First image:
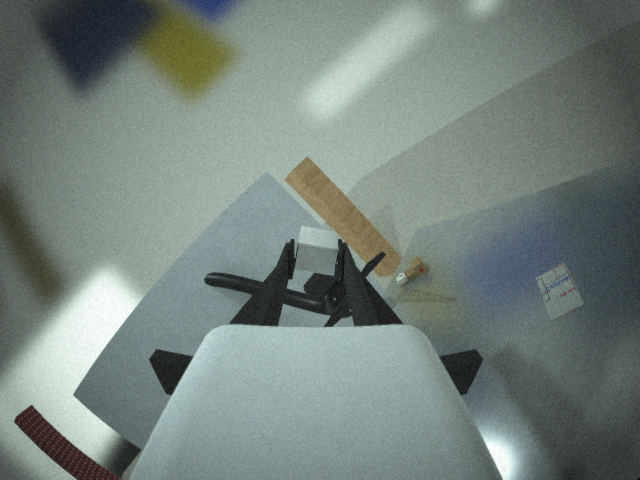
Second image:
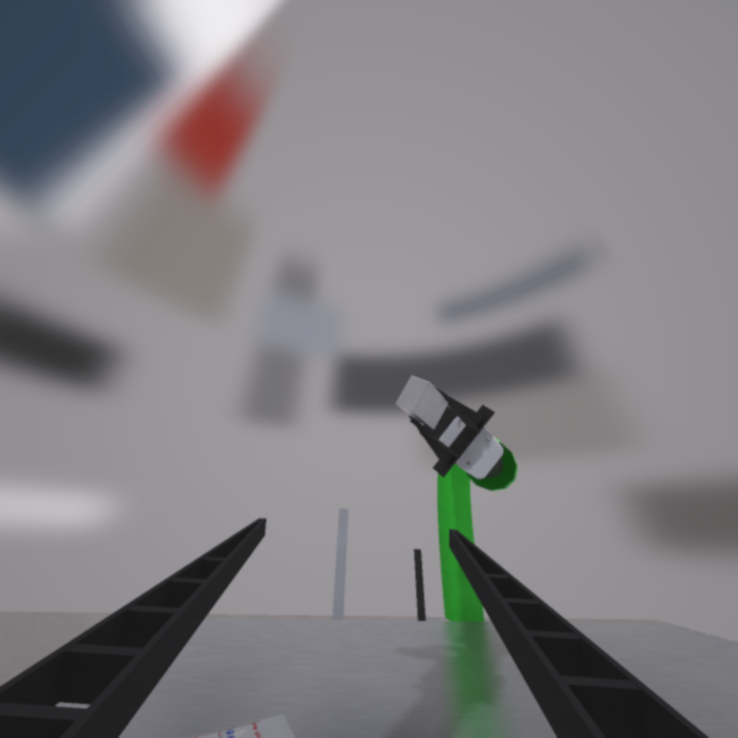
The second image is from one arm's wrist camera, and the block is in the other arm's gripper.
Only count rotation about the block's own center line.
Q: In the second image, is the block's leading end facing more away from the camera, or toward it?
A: toward

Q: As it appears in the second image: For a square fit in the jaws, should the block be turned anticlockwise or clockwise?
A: clockwise

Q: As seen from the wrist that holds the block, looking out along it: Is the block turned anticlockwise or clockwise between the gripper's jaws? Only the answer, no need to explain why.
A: clockwise

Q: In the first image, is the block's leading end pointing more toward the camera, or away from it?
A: away

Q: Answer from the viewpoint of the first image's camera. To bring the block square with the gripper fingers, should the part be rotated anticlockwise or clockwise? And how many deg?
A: 10.5° anticlockwise
